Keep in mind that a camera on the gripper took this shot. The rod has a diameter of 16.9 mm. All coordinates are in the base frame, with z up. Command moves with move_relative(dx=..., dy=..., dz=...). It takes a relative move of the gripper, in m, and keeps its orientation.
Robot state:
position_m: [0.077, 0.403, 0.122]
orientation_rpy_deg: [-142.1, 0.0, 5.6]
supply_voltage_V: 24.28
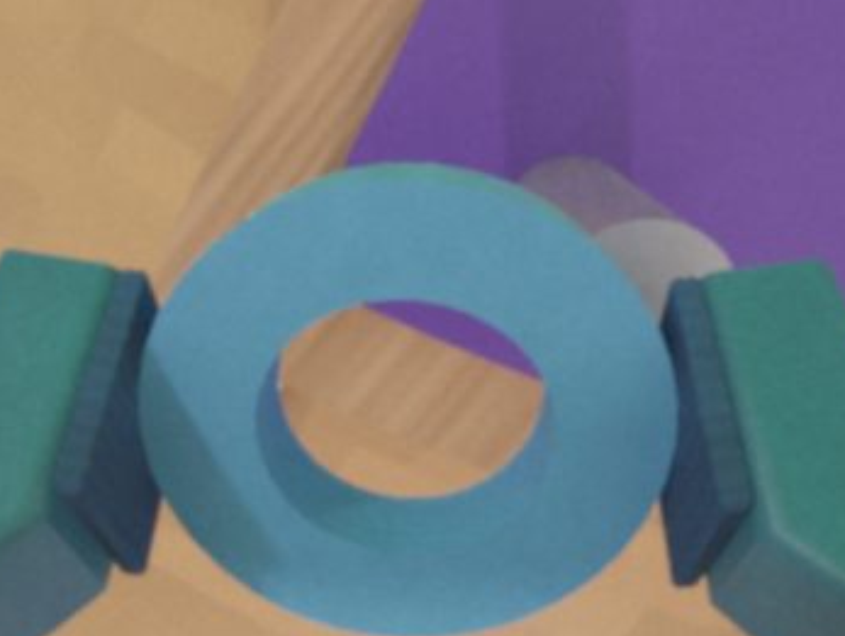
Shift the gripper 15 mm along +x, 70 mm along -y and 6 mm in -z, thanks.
move_relative(dx=0.015, dy=-0.070, dz=-0.006)
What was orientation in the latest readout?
[-142.1, 0.0, 5.6]
